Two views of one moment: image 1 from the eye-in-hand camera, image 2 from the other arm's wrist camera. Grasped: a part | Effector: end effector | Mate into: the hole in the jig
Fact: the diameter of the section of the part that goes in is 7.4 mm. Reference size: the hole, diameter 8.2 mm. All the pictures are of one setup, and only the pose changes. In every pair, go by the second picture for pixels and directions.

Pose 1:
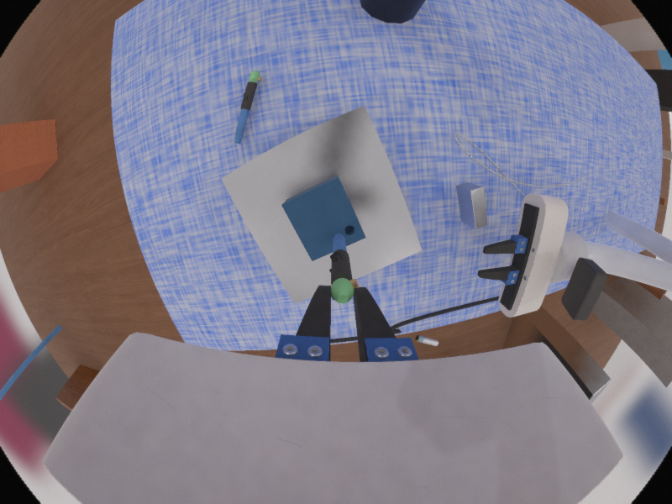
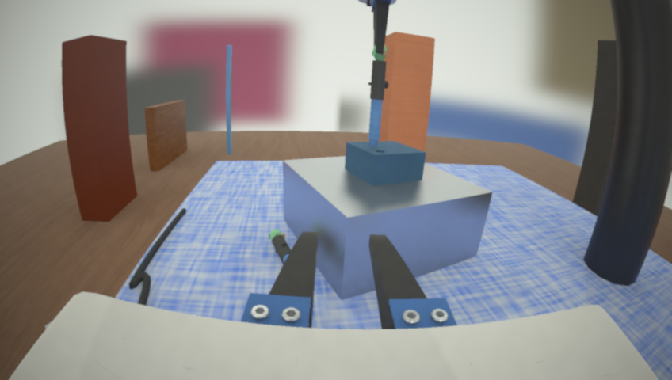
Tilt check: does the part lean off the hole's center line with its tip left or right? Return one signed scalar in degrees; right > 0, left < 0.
0
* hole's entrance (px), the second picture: [380, 151]
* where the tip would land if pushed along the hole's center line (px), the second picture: [373, 148]

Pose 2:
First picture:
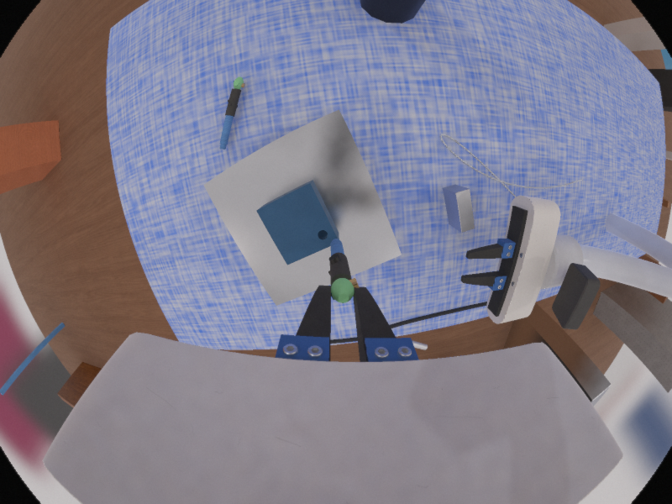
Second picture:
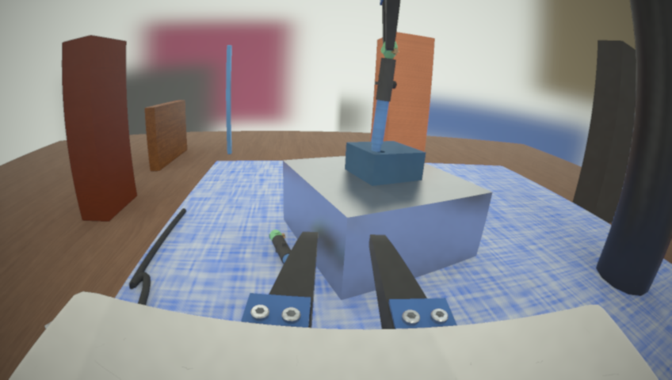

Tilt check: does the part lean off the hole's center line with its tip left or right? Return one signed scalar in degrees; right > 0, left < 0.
-4
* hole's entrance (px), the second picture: [380, 151]
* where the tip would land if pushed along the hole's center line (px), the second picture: [375, 154]

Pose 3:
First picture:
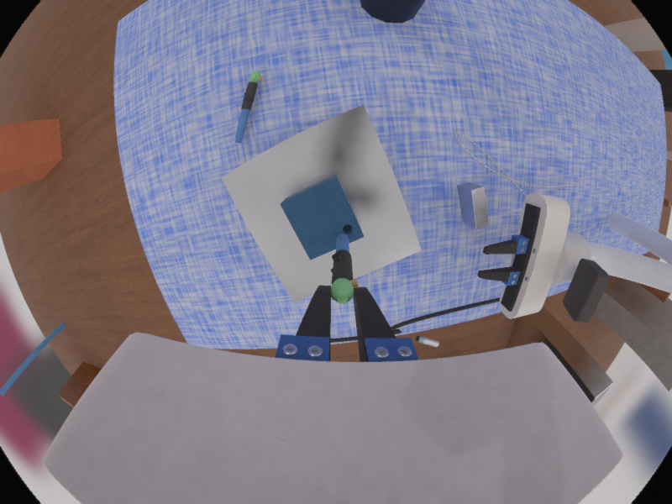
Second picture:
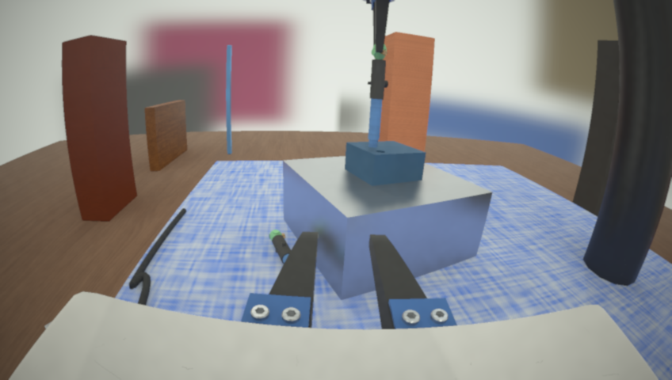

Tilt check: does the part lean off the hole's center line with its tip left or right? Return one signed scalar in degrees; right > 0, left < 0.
0
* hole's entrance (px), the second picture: [380, 151]
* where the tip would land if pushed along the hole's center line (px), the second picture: [372, 150]

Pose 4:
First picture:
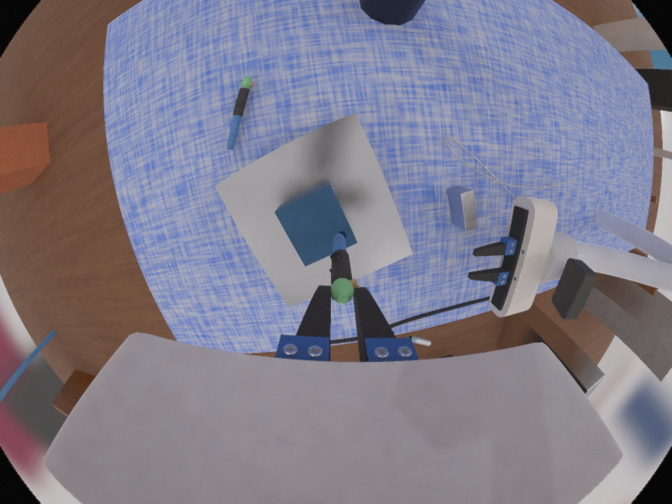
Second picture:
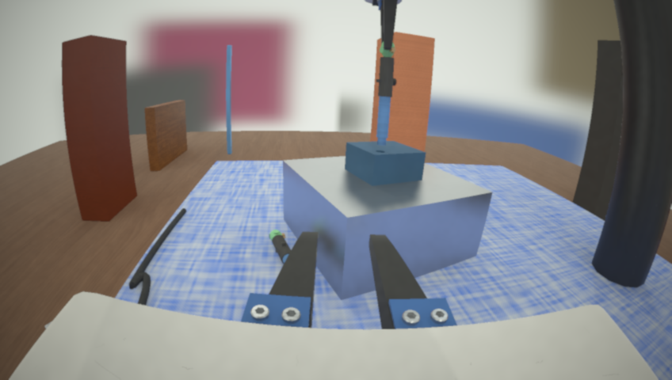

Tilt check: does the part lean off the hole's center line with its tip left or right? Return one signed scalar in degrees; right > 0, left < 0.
+1
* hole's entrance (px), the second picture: [380, 151]
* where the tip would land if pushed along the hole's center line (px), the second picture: [380, 150]
